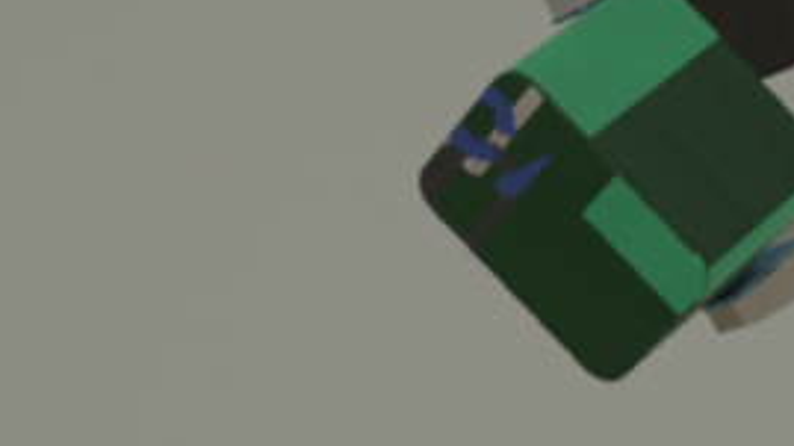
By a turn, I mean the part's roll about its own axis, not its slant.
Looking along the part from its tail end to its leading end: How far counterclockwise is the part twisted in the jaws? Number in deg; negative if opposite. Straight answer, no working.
-22

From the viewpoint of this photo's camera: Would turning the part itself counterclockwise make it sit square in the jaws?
No

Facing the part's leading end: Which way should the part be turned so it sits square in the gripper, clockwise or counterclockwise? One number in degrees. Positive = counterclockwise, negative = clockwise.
-22

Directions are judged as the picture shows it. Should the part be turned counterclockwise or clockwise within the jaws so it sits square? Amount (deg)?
22 degrees clockwise
